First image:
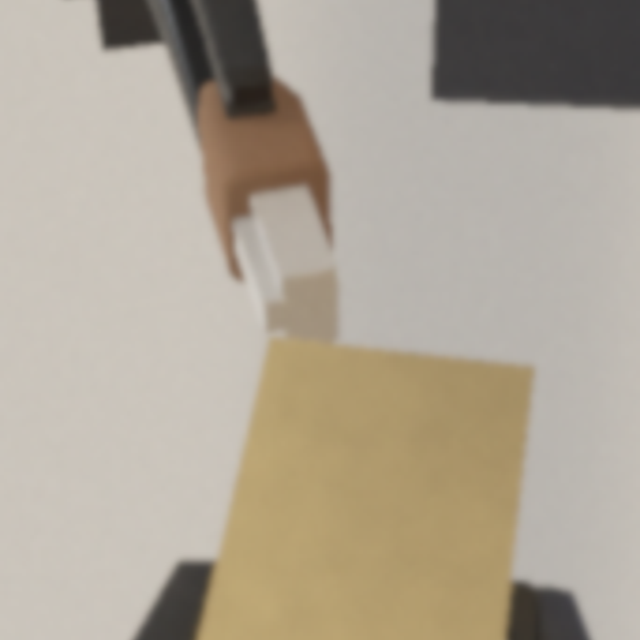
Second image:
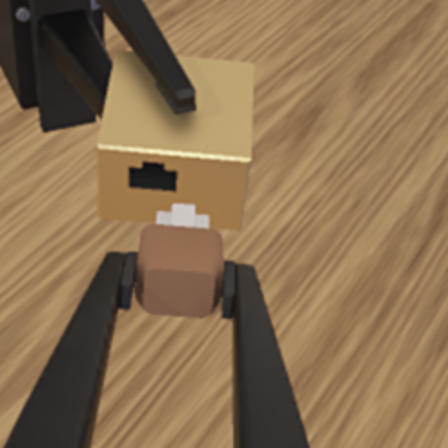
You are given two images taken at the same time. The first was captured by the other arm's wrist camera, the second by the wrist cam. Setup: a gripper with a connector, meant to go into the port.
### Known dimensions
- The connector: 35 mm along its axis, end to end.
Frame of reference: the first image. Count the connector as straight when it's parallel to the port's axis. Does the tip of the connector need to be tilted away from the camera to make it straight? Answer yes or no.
yes
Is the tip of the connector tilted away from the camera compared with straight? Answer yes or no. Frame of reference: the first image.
no
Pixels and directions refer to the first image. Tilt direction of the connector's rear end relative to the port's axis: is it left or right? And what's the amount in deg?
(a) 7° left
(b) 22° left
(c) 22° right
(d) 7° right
b
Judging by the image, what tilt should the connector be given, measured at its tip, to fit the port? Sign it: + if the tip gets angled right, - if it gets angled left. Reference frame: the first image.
-22°
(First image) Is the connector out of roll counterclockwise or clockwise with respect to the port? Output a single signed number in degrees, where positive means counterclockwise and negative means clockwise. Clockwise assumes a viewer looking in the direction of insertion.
-1
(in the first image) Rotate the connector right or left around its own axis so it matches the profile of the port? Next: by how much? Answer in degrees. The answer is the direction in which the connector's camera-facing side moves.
Right, 1°
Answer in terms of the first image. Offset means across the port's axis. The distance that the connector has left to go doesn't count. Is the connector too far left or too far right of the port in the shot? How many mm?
Left, 8 mm
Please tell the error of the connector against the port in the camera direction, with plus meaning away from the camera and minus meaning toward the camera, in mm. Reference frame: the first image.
+10 mm
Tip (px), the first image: (310, 311)
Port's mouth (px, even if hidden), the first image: (365, 439)
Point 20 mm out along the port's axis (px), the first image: (390, 301)
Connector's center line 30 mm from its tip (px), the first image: (251, 147)
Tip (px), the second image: (181, 226)
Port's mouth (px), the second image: (152, 179)
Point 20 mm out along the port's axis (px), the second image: (145, 234)
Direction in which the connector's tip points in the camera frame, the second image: [-0.05, -0.38, 0.92]
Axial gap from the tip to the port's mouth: 26 mm
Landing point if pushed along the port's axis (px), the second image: (188, 153)
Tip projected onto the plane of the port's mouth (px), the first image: (273, 483)
